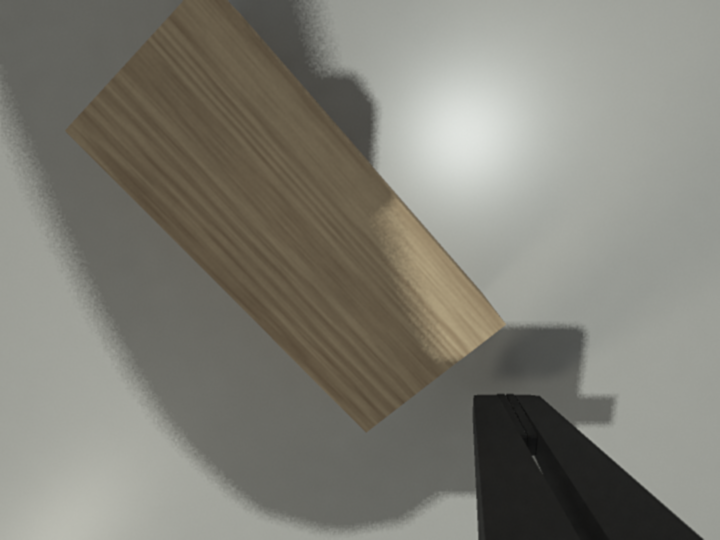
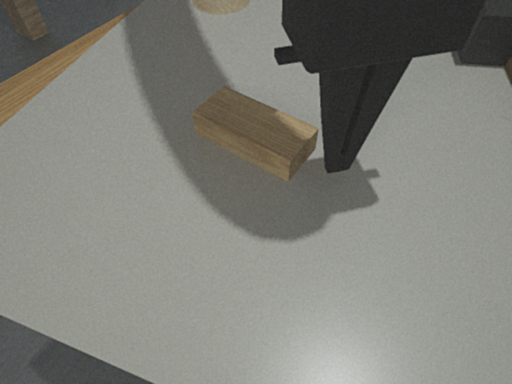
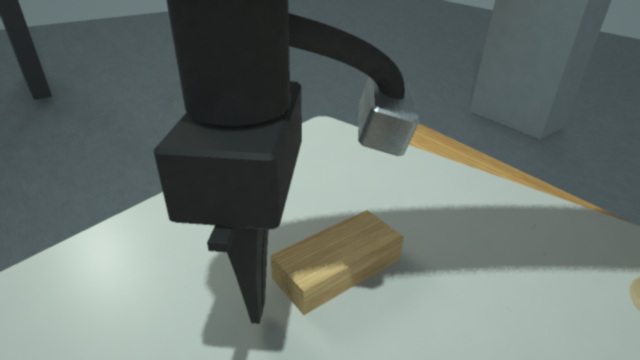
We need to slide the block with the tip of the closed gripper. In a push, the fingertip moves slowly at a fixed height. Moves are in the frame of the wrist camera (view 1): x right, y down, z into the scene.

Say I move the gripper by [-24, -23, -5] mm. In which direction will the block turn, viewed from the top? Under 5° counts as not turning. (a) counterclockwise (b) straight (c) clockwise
b

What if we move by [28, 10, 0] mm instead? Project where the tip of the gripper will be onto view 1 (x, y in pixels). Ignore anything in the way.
[604, 438]
